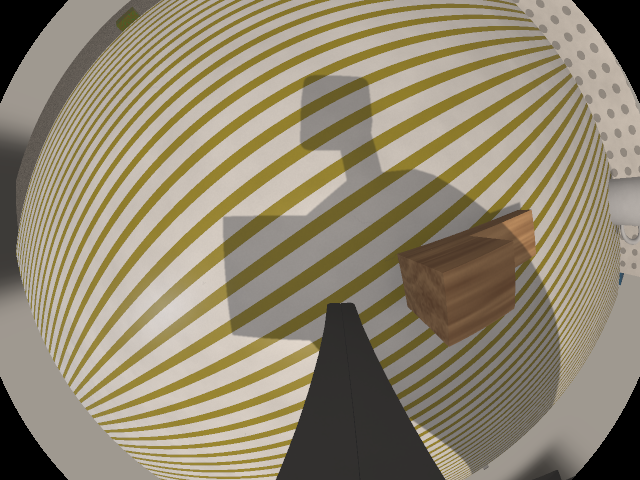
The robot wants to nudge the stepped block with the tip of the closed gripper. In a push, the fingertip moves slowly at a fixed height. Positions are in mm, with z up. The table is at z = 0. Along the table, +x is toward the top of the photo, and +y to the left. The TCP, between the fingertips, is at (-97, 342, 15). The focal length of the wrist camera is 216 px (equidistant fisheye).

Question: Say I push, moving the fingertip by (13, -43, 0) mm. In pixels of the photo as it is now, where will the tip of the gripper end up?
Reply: (429, 275)

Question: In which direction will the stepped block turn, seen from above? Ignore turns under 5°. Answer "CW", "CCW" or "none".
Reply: none

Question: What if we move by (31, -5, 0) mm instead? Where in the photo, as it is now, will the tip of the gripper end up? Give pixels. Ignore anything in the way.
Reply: (352, 238)
